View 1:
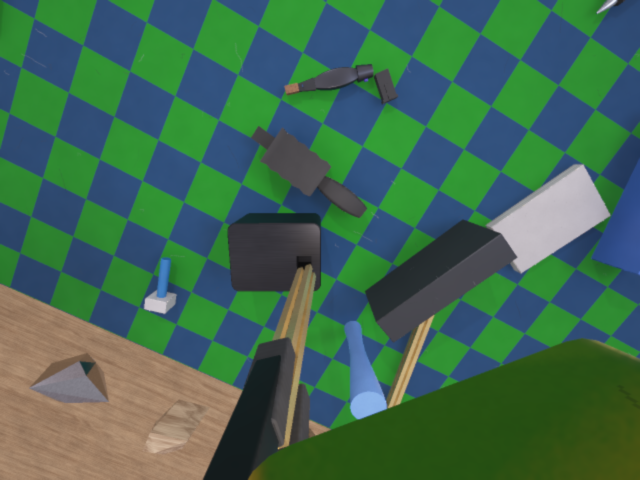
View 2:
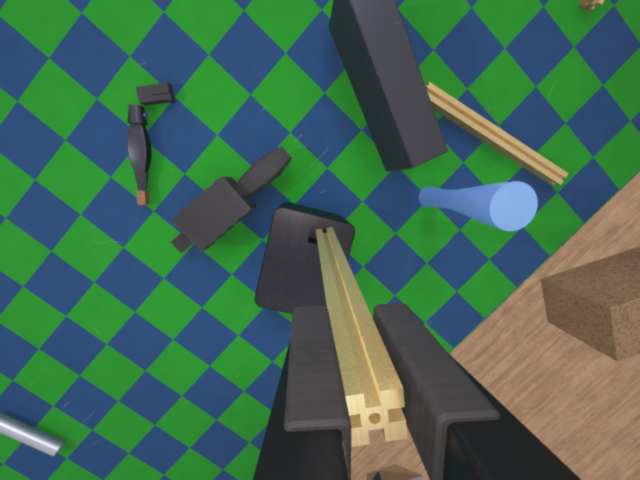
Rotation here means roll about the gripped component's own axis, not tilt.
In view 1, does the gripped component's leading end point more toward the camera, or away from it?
away
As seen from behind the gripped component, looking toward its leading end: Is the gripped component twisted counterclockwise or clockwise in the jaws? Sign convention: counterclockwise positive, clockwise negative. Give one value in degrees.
8
